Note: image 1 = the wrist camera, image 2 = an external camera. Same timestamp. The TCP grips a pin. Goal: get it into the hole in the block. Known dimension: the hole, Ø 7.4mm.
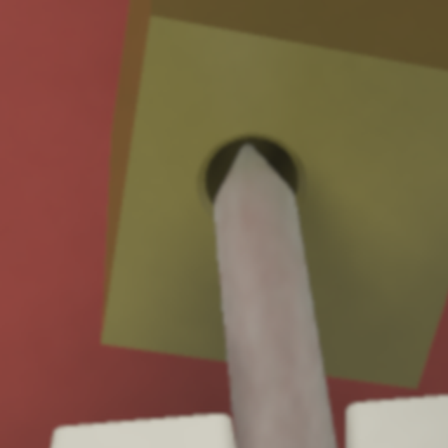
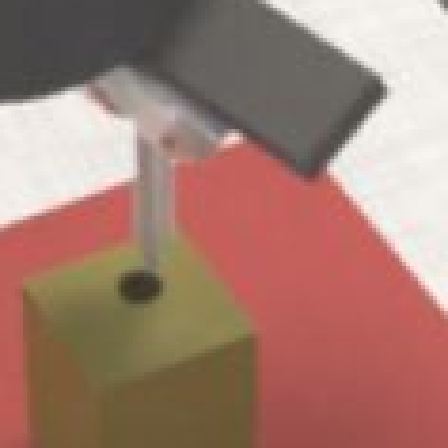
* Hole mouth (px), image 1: (252, 185)
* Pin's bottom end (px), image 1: (247, 150)
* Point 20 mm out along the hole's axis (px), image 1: (264, 332)
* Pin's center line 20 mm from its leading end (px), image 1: (266, 295)
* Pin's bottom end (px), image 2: (153, 274)
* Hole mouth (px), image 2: (140, 284)
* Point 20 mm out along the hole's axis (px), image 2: (138, 191)
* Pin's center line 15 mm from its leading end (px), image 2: (153, 206)
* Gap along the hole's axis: 0 mm
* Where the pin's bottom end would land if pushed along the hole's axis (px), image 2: (153, 275)
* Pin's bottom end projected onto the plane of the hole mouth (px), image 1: (247, 149)
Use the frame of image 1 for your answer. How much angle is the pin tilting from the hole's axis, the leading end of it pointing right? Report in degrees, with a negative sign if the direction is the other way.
-1.3
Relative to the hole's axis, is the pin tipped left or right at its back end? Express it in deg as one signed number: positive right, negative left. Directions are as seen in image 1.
1.3
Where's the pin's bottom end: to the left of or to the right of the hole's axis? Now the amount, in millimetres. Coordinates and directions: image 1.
0 mm
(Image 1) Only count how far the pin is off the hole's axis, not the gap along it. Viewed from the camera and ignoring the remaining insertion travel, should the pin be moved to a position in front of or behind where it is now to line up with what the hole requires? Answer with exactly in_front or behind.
behind
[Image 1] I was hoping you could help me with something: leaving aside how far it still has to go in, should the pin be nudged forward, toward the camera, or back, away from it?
back
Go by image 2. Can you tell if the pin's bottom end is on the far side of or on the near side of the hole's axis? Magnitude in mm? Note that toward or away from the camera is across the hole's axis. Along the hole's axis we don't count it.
2 mm to the far side
